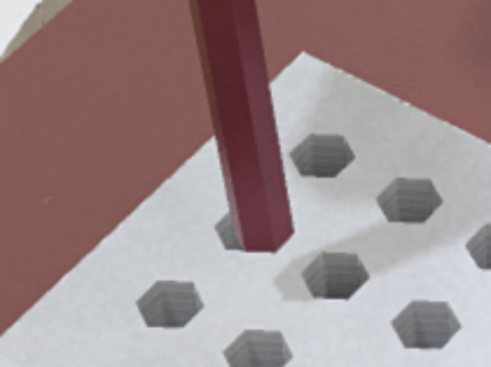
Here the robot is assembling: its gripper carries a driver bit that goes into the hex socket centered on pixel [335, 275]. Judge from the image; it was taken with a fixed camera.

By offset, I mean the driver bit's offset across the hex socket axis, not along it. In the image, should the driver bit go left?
No

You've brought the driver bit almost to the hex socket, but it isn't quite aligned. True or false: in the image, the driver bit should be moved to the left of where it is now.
False

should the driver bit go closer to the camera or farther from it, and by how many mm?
farther from the camera, 1.0 mm

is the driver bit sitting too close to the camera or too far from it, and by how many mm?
too close to the camera, 1.0 mm

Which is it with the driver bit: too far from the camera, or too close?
Too close to the camera, 1.0 mm.
